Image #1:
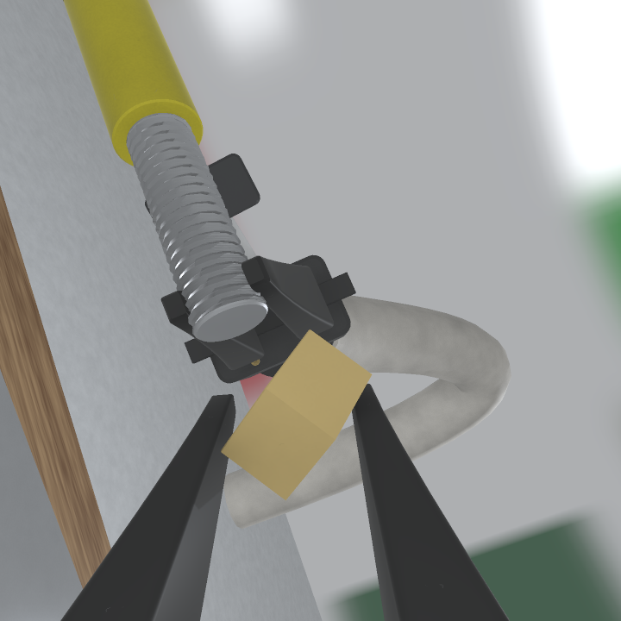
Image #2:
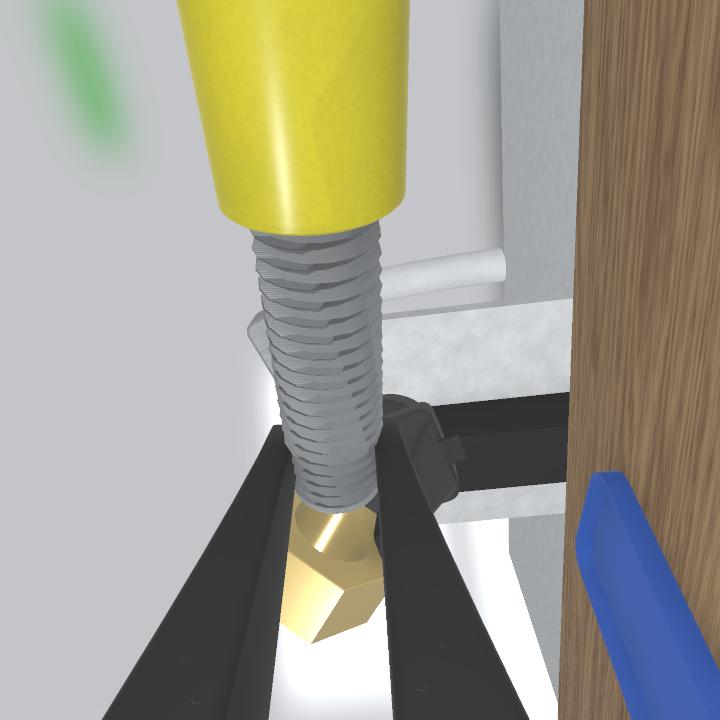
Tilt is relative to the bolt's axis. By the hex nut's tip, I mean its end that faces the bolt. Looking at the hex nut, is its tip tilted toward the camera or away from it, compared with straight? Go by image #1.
toward

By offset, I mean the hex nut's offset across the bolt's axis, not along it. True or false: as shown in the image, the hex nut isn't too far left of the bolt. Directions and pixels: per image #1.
True

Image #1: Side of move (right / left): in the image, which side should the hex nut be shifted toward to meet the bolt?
Left

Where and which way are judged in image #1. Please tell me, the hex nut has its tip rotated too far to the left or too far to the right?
Too far to the left.

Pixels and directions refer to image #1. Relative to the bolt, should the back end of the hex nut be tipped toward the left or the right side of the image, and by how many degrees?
Toward the left side, 32 degrees

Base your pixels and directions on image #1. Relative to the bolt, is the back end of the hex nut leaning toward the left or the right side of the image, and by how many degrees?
Toward the right side, 32 degrees
